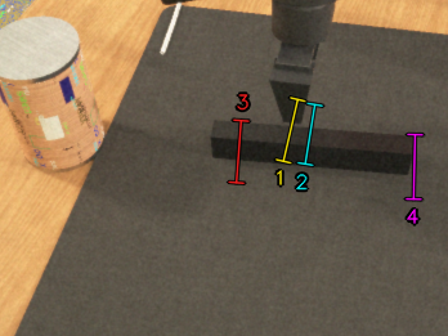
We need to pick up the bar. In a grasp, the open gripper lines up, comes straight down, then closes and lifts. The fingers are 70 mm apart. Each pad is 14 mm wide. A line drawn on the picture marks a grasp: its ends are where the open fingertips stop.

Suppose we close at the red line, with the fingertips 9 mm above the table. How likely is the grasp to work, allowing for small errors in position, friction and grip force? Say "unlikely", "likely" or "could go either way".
likely
